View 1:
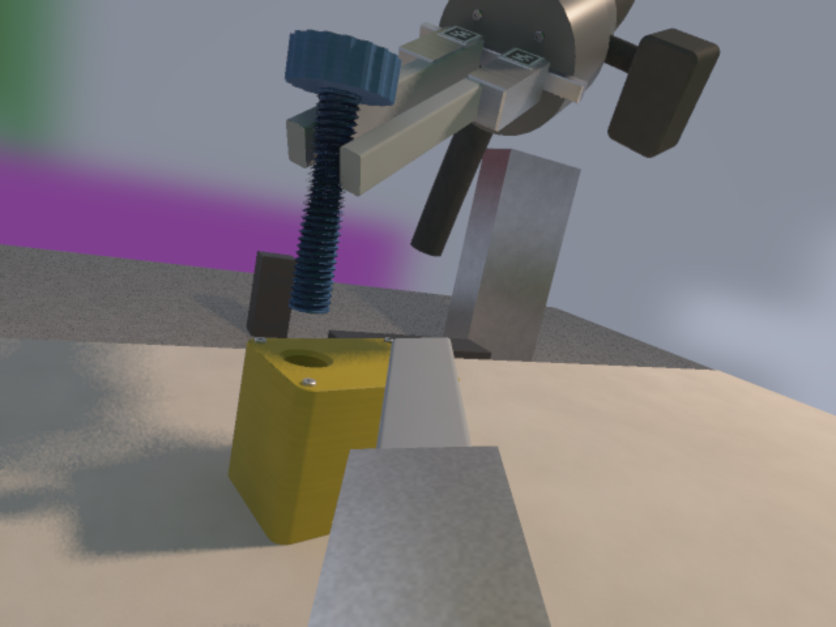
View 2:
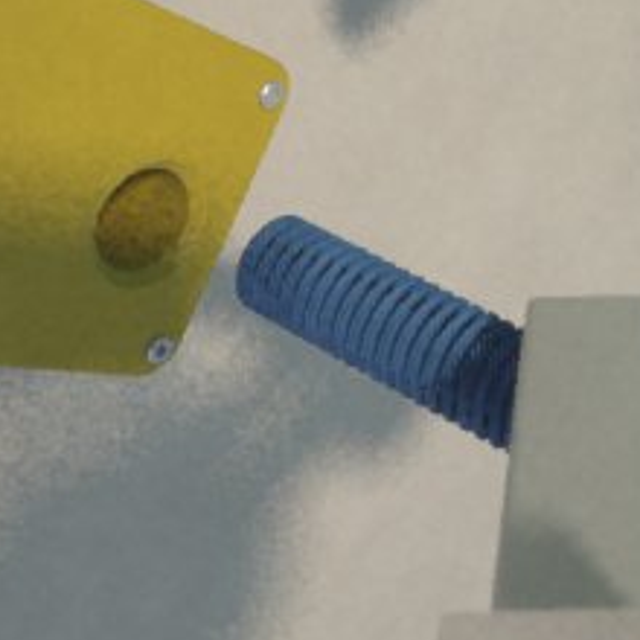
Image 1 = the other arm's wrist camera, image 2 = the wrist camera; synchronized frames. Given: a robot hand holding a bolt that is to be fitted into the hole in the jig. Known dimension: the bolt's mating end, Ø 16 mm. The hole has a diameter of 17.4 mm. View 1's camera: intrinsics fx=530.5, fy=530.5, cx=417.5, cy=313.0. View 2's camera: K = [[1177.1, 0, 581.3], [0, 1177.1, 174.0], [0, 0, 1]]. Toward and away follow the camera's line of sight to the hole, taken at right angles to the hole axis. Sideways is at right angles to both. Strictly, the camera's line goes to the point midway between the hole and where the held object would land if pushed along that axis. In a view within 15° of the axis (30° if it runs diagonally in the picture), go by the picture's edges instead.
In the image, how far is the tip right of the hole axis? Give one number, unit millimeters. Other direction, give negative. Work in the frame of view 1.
-2
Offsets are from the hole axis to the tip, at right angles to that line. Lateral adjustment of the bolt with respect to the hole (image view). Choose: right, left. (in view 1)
Right
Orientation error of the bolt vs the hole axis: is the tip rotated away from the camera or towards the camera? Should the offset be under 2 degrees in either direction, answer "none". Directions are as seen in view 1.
none
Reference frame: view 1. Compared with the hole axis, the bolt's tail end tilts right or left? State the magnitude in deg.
Left, 1.1 degrees
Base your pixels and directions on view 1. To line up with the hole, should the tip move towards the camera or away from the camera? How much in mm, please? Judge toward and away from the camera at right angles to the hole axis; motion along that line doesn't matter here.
Away, 5 mm
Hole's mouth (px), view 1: [306, 358]
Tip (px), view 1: [309, 309]
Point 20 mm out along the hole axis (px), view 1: [314, 309]
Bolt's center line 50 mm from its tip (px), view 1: [328, 175]
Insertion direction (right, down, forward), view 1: [-0.20, 0.96, 0.20]
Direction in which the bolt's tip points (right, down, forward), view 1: [-0.18, 0.96, 0.21]
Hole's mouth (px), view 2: [152, 224]
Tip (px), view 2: [272, 261]
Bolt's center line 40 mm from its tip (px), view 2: [484, 373]
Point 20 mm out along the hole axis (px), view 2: [241, 273]
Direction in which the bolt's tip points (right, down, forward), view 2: [-0.83, -0.35, 0.43]
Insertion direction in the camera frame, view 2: [-0.82, -0.34, 0.45]
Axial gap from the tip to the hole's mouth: 21 mm
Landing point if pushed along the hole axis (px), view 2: [179, 211]
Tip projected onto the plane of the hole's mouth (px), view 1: [300, 360]
